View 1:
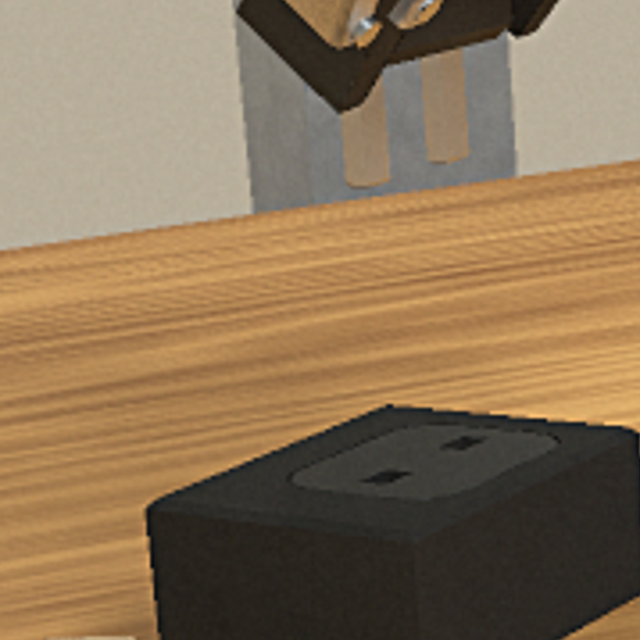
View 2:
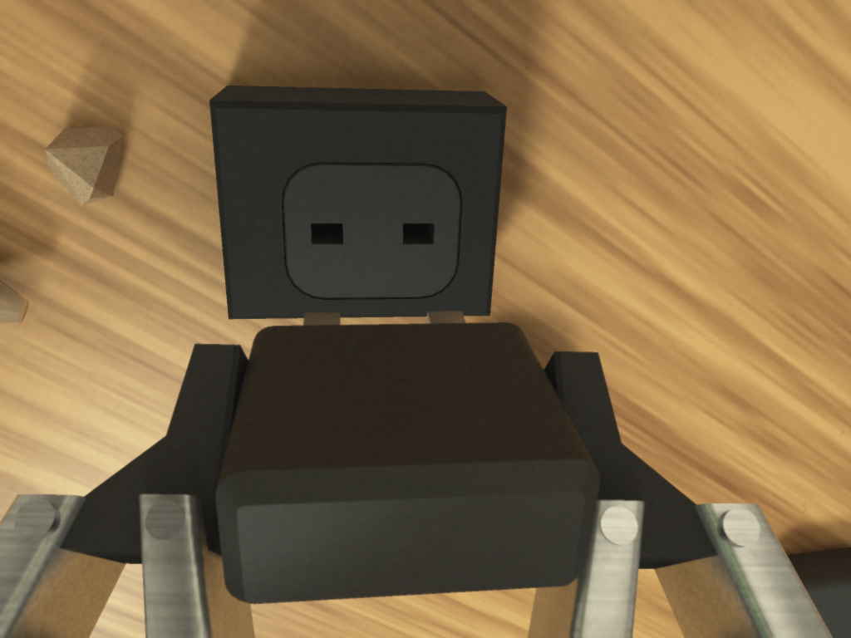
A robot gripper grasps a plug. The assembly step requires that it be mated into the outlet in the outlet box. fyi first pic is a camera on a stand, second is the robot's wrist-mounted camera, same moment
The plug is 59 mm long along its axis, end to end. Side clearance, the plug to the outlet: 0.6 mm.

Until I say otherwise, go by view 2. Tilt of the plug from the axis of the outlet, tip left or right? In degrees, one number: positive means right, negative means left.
0
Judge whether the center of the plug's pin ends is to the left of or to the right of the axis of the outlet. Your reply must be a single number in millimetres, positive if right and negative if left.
-0.3
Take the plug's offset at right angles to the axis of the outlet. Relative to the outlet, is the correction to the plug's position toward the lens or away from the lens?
Toward the lens
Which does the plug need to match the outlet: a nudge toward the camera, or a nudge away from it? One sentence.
It needs a nudge toward the camera.
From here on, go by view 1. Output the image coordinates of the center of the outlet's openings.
(425, 459)
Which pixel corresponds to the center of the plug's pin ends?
(409, 172)
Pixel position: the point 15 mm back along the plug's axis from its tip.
(402, 76)
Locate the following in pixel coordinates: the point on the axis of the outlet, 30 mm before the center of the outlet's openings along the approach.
(411, 279)
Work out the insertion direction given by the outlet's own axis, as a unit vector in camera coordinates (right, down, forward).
[0.08, 0.94, 0.32]
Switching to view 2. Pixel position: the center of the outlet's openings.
(373, 233)
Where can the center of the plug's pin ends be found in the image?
(383, 320)
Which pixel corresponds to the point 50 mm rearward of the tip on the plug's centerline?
(407, 497)
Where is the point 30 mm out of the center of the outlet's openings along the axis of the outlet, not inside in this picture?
(379, 279)
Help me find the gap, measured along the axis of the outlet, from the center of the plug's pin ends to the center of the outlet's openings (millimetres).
47.3 mm
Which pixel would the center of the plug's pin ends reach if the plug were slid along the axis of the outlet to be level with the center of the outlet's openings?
(372, 239)
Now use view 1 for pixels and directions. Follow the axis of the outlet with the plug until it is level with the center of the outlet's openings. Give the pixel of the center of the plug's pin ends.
(431, 460)
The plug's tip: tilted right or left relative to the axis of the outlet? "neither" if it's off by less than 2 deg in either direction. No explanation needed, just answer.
neither
